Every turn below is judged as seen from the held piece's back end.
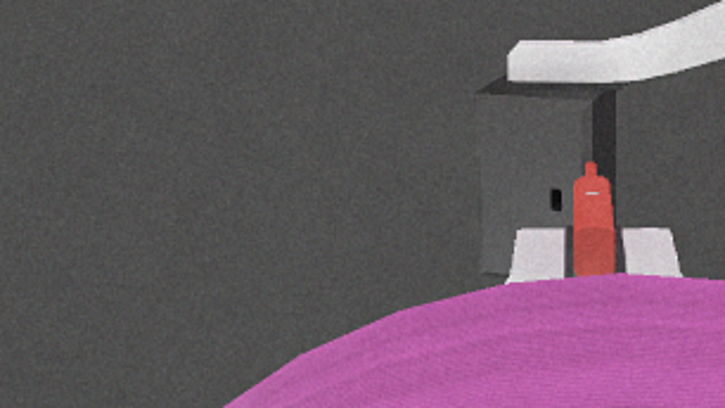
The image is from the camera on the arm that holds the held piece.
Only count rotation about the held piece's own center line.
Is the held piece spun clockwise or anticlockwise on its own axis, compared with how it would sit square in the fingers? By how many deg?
0°
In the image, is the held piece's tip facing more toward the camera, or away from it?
Away
